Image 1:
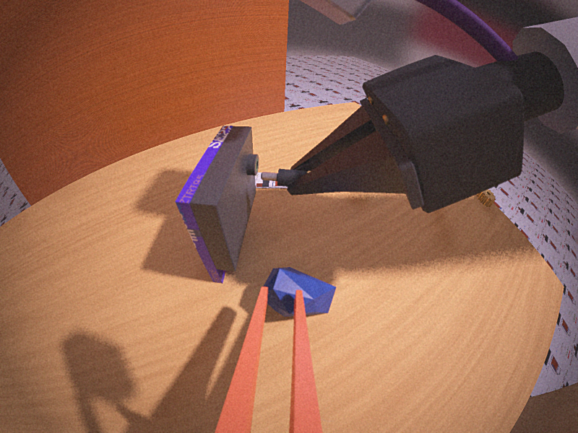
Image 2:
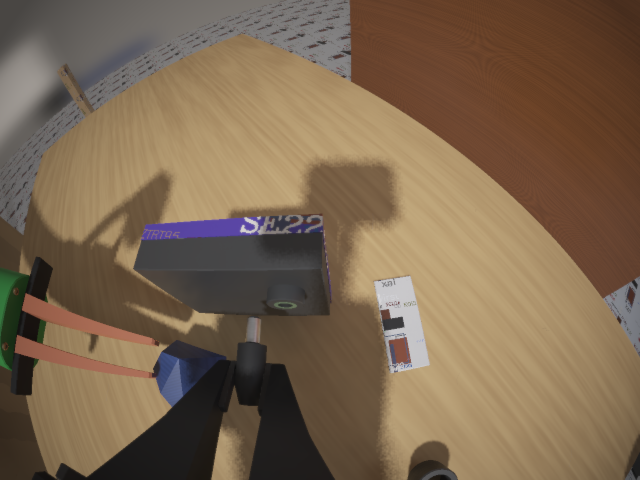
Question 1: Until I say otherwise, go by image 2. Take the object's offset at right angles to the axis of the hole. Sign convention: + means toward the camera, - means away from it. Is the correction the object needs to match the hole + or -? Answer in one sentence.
The correction is +.

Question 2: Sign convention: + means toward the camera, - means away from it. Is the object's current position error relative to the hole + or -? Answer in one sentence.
The error is -.

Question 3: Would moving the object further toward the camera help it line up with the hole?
Yes

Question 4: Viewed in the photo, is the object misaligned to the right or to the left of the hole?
Left

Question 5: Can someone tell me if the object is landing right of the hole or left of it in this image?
It's landing left of it.
